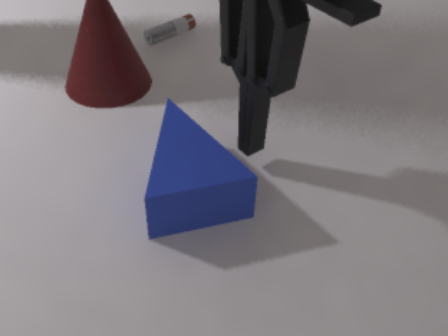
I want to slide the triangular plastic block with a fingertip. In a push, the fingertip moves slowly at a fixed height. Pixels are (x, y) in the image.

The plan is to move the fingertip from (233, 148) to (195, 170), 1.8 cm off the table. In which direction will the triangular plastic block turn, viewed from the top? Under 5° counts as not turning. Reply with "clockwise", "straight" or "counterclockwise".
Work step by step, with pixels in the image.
In the image, it goes mostly left.
The center of mass is at (189, 174).
The push's line passes through the center of mass.
Pushing left, through the center of mass, slides it with almost no turn.
Answer: straight
